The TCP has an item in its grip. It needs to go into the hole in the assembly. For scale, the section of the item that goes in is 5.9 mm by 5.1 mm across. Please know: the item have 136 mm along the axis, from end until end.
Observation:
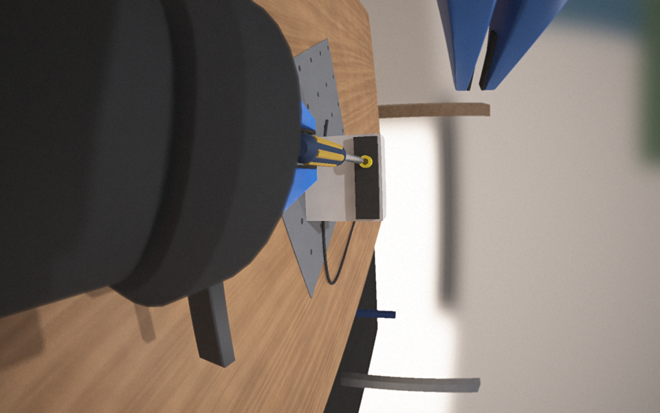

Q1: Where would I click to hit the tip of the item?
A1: (360,160)

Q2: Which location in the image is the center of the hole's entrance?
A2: (364,161)

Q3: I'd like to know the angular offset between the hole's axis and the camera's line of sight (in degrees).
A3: 10

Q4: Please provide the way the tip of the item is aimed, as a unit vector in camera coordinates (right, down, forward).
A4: [0.28, -0.10, 0.96]

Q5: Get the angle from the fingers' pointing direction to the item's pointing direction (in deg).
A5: 8

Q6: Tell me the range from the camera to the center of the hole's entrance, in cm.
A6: 28.3 cm

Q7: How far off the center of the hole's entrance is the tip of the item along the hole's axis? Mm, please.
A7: Hard to tell when looking along the axis: about 16 to 45 mm. A side view would help.

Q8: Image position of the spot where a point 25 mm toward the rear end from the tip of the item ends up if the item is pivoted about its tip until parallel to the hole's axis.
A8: (354,159)

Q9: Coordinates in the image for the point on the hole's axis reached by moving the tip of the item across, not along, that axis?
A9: (360,160)

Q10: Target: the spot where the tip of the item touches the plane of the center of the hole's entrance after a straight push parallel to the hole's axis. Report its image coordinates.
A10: (365,161)

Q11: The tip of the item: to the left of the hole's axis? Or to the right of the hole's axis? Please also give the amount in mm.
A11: 0.1 mm right

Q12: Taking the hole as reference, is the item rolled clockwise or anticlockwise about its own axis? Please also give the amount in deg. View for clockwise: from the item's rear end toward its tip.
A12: Unclear from this view: probably between 31° clockwise and 5° anticlockwise. A closer look or another angle would help.

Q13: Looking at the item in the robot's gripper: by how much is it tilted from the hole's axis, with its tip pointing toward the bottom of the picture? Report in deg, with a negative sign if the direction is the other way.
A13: 0

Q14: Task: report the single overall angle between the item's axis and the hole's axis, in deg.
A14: 0
